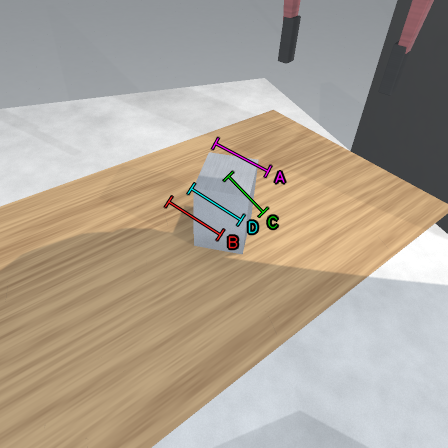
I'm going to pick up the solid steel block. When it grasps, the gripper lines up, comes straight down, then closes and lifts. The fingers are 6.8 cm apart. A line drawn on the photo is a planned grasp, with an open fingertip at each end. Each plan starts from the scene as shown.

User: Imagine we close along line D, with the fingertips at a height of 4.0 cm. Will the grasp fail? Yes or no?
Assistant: Yes

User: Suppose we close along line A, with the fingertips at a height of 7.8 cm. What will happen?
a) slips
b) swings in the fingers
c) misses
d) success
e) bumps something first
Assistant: c

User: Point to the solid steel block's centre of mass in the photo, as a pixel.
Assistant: [225, 203]
